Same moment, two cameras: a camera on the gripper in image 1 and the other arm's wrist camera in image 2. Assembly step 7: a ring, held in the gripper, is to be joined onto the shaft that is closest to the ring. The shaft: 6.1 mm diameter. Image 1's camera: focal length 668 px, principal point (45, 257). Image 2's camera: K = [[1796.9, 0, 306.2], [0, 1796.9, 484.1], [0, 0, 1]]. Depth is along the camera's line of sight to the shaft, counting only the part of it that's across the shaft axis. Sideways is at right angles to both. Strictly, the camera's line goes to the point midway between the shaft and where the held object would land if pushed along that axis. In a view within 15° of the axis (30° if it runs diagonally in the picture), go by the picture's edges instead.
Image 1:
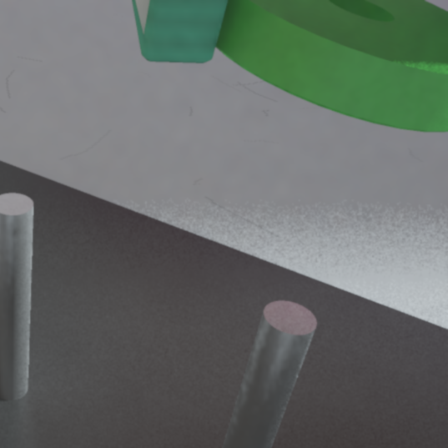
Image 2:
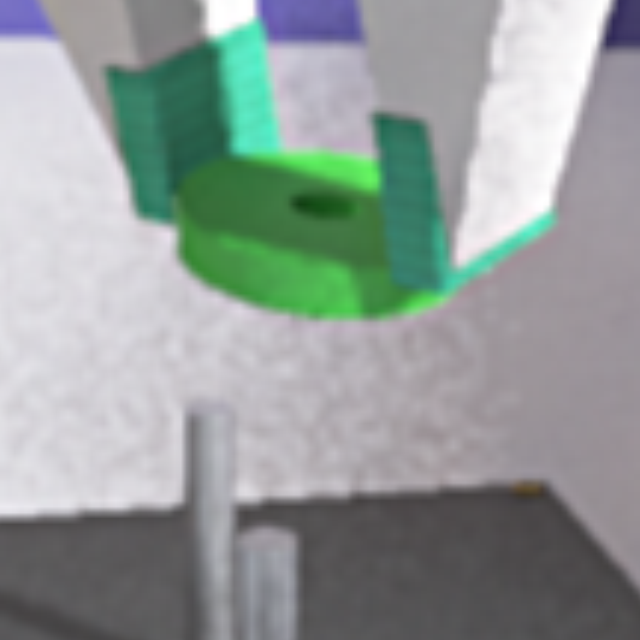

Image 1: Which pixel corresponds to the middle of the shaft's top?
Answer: (290, 317)

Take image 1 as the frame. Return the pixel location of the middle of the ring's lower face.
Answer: (333, 58)

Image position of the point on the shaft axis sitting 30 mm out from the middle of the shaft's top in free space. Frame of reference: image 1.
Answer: (373, 70)

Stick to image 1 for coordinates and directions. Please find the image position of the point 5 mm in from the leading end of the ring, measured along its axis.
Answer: (357, 10)

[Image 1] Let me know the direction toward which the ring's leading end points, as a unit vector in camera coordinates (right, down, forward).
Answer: [-0.21, 0.75, 0.63]

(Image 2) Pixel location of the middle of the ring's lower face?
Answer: (319, 256)

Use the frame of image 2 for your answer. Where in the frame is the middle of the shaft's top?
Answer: (267, 540)

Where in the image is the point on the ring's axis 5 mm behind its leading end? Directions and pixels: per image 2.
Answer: (324, 209)

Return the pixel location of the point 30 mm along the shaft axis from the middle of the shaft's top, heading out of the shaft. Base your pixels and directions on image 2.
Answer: (267, 254)

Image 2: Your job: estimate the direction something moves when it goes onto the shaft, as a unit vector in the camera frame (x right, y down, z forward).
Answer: [-0.01, 0.93, 0.37]

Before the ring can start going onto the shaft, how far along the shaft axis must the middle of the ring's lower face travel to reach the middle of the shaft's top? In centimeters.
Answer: 2.8 cm

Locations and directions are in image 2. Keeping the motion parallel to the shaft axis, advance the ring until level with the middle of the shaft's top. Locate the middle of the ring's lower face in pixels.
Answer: (316, 517)

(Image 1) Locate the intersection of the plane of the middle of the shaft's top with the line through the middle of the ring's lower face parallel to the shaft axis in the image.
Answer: (268, 276)

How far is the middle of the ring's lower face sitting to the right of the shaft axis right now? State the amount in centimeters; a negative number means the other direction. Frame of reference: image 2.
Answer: +0.5

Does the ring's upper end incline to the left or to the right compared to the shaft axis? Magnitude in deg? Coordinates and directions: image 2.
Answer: right, 4.9°

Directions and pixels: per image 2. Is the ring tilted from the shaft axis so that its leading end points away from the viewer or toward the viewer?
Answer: away

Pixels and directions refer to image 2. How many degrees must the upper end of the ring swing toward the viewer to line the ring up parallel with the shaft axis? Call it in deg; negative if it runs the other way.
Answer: -9.6

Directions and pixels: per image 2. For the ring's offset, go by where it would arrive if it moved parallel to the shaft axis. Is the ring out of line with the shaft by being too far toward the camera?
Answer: No

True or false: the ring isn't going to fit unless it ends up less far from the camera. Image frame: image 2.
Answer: True

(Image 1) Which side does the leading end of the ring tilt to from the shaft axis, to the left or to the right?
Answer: left

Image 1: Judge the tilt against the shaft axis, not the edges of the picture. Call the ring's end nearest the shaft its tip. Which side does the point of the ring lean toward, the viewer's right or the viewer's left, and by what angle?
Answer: The viewer's left, 10.6°
